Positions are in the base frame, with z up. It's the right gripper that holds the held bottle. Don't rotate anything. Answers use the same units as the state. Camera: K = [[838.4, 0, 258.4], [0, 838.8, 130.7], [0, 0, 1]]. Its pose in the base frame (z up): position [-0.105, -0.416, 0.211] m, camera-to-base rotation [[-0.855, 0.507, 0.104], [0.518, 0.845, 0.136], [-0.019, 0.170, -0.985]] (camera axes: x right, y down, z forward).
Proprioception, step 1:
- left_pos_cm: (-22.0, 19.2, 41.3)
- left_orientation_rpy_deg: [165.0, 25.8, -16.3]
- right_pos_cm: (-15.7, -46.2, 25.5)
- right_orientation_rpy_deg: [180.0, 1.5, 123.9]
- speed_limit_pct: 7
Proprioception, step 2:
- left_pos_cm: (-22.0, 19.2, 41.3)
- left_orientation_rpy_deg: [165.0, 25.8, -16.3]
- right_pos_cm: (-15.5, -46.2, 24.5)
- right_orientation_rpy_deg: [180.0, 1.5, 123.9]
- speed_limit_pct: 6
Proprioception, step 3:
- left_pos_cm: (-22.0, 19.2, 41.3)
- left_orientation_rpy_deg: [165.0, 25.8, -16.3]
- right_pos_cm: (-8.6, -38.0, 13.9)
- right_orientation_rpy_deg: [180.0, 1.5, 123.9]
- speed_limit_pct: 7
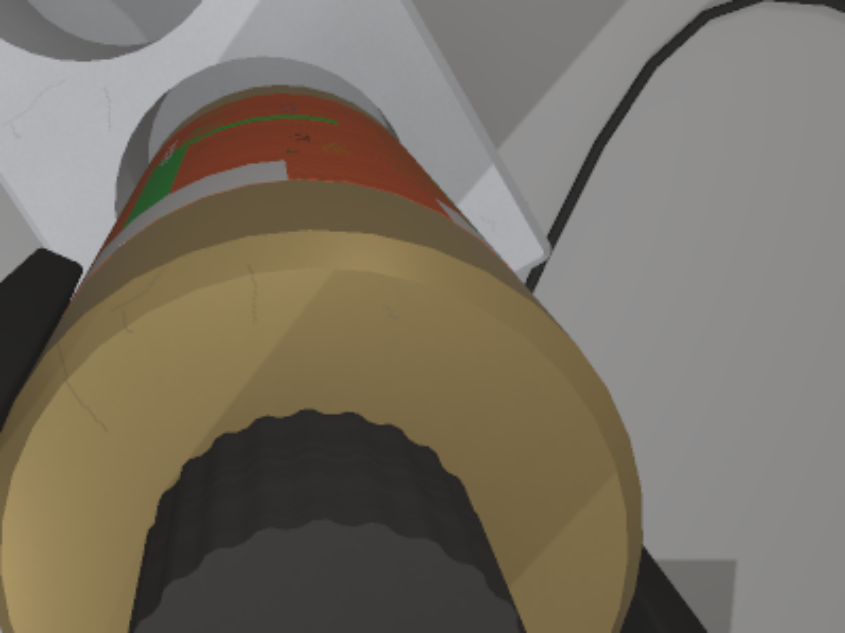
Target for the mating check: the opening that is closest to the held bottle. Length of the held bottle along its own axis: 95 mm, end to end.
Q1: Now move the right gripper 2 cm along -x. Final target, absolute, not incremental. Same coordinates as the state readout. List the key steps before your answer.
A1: Now at (-8.6, -38.0, 13.9)
Move by (-2.0, 0.0, 0.0)
x: -8.6 - 2.0 = -10.6
y: -38.0 + 0.0 = -38.0
z: 13.9 + 0.0 = 13.9
Final answer: (-10.6, -38.0, 13.9)

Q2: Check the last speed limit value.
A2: 7%
